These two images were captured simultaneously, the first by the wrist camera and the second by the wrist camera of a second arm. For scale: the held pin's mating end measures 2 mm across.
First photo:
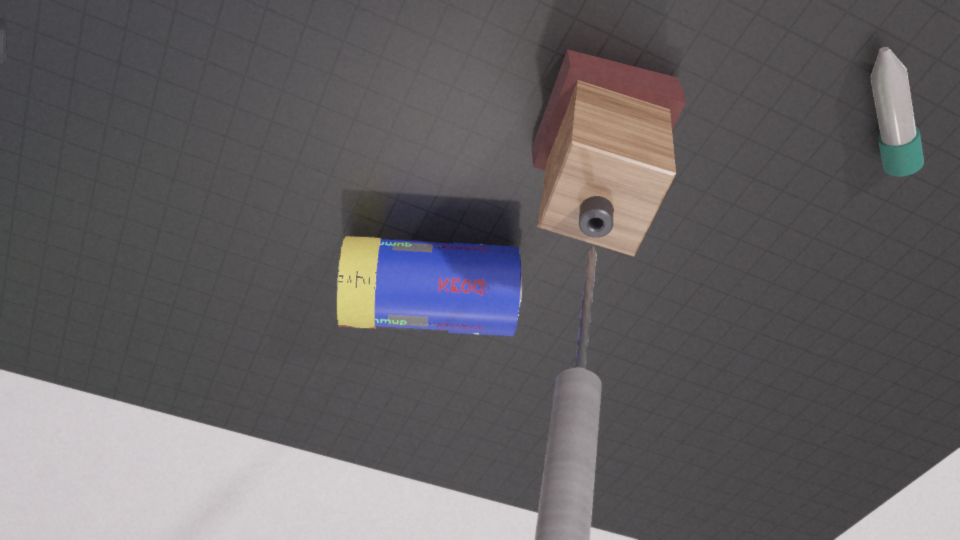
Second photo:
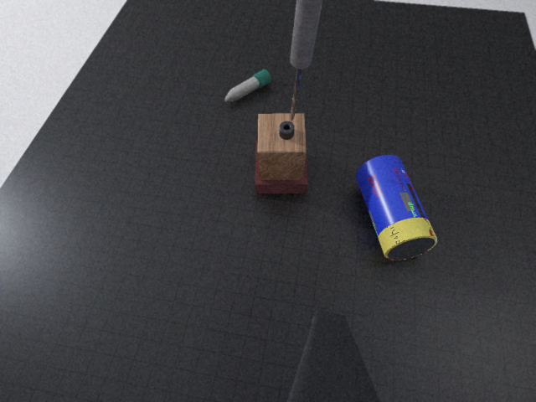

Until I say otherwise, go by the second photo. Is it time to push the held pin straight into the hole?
No. Swing the held pin's tail end 3° left, pivoting on its tip. Move the held pin 2.3 mm left. Then slide it straight in.
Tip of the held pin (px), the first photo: [593, 245]
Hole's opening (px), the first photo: [595, 224]
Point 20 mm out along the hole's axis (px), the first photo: [593, 281]
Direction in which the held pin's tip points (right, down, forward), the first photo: [0.17, -0.64, 0.75]
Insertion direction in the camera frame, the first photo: [0.13, -0.61, 0.78]
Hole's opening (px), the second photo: [286, 126]
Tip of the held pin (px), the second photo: [291, 120]
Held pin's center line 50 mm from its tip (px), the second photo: [303, 40]
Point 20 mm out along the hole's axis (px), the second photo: [287, 100]
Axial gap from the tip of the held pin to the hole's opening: 4.8 mm
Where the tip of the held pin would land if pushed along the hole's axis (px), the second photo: [291, 126]
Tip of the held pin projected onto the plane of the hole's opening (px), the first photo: [593, 233]

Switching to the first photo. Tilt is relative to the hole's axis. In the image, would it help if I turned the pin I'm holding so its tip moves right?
No
